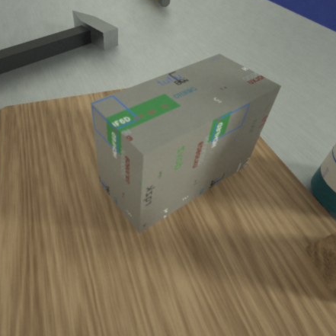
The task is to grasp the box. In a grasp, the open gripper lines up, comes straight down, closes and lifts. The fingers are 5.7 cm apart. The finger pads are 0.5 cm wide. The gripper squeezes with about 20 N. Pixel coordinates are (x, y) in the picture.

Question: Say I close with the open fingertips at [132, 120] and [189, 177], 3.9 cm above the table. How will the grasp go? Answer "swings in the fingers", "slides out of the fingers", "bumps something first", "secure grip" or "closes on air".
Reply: secure grip
